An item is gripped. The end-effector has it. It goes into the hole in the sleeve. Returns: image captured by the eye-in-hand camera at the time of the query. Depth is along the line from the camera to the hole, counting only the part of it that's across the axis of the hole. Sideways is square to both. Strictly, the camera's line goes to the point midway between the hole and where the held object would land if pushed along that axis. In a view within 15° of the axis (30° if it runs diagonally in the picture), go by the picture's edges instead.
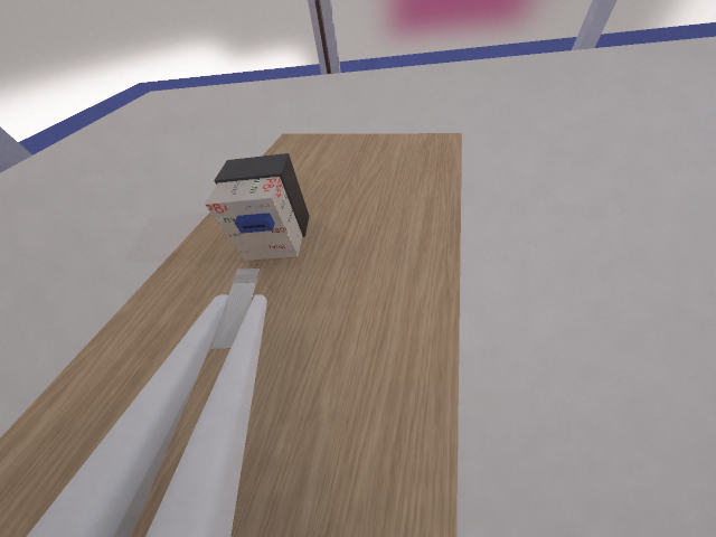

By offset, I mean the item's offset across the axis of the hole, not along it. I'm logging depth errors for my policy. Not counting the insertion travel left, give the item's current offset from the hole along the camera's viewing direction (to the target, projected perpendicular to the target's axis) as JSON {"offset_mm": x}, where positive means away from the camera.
{"offset_mm": 7.9}

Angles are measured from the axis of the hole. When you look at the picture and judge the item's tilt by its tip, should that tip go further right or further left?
The tip should go further right.

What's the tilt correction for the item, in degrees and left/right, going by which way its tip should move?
2° right

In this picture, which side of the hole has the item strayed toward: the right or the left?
It has strayed toward the right.
